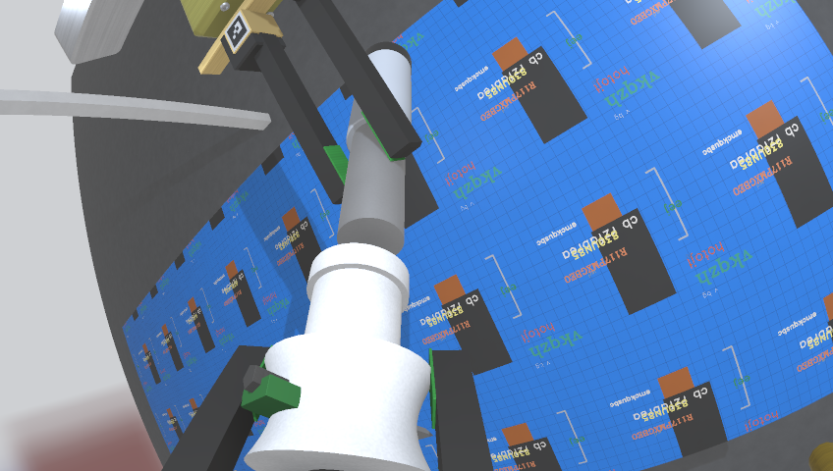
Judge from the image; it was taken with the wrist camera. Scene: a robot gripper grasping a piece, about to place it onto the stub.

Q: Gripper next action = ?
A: Tilt the piece's rear end 4° further from the camera, pivoting on its leading end. Shift the piece 2.7 mm to the right and 4.9 mm nearer to the camera. Then push it straight on.
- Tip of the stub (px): (370,240)
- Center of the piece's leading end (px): (359,276)
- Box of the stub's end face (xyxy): [336, 217, 404, 261]
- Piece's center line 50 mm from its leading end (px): (344,414)
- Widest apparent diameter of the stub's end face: 67 px
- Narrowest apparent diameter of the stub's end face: 43 px
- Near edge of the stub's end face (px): (372,217)
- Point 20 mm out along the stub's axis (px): (367,287)
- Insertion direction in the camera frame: [-0.01, -0.76, 0.65]
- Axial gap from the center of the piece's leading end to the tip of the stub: 12.3 mm
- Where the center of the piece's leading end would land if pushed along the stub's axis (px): (362,248)
